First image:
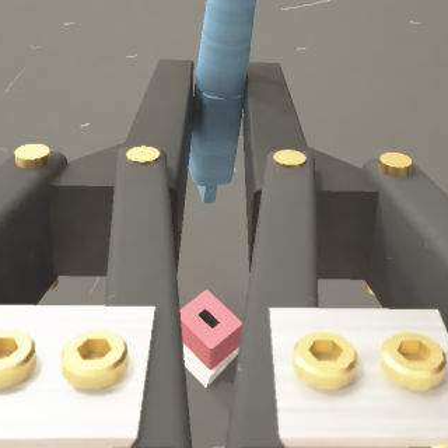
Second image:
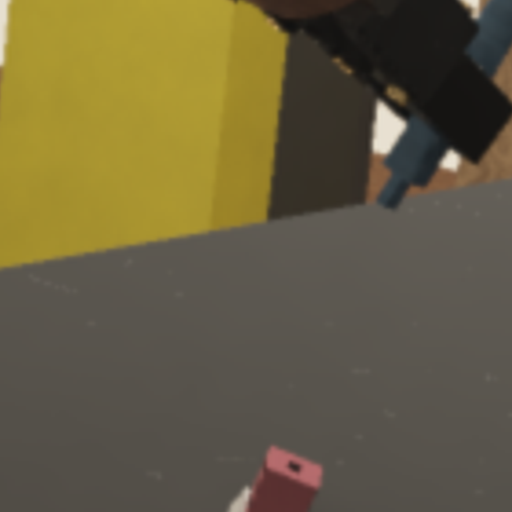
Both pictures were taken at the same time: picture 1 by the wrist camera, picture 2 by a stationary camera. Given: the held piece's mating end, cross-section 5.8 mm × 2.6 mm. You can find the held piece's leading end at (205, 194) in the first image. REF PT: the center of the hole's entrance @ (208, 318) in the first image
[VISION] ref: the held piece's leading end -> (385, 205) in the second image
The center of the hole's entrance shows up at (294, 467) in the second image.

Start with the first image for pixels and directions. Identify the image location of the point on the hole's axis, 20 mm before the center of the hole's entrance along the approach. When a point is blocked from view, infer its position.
(209, 275)

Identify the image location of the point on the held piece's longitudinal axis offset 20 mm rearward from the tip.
(215, 121)

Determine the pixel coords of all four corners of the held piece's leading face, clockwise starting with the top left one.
(197, 186), (208, 185), (214, 203), (203, 204)

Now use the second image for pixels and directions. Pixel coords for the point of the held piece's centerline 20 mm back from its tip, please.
(436, 123)

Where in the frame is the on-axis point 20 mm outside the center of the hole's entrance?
(332, 382)

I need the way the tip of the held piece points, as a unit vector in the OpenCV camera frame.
[-0.53, 0.84, 0.09]

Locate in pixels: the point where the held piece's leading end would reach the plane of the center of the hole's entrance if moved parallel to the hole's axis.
(268, 462)

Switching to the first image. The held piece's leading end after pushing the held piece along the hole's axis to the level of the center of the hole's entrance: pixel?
(204, 341)

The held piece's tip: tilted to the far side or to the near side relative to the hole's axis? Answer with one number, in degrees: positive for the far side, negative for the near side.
-6

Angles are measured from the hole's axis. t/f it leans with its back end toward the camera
false

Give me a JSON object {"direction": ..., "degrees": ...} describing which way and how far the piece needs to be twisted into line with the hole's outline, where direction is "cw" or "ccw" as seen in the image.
{"direction": "ccw", "degrees": 29}

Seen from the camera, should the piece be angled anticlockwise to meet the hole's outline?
Yes

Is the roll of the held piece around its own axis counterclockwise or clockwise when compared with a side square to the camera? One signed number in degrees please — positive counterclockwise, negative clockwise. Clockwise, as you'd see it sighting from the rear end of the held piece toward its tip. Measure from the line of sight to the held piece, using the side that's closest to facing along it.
18

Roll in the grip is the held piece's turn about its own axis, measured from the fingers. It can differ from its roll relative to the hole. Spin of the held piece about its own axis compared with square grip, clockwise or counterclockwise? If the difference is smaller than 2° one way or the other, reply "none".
Counterclockwise

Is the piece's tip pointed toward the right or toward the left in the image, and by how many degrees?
Toward the left, 5°

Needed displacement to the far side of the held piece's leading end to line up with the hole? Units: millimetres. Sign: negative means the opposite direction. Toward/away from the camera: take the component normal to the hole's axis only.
7

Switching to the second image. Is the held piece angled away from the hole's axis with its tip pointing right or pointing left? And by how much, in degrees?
8° left

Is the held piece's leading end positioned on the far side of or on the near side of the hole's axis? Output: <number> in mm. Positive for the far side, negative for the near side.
-5
